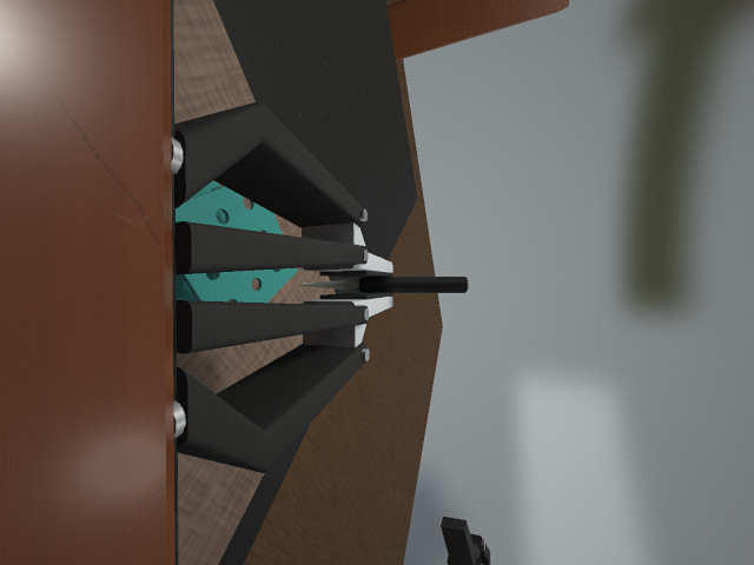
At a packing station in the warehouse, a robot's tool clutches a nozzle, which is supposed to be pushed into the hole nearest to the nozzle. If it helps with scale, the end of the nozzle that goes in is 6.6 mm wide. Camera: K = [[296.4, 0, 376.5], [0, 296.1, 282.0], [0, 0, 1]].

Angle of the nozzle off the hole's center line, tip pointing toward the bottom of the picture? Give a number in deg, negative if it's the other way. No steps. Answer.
-1
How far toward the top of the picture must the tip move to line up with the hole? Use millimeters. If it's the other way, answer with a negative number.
0.7
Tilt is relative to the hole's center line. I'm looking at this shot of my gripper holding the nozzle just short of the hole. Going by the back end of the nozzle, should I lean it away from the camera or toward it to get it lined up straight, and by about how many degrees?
Toward the camera, 15°
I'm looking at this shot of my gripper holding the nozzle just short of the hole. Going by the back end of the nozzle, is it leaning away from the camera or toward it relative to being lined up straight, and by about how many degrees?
Away from the camera, 15°
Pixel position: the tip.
(301, 284)
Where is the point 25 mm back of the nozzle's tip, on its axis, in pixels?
(347, 284)
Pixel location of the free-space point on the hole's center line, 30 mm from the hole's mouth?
(300, 283)
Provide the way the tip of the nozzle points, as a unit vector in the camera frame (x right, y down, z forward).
[-0.99, 0.00, 0.12]
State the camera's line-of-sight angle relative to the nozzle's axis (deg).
69
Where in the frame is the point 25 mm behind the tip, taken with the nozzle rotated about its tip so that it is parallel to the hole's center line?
(342, 284)
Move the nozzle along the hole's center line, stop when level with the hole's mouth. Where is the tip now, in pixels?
(256, 285)
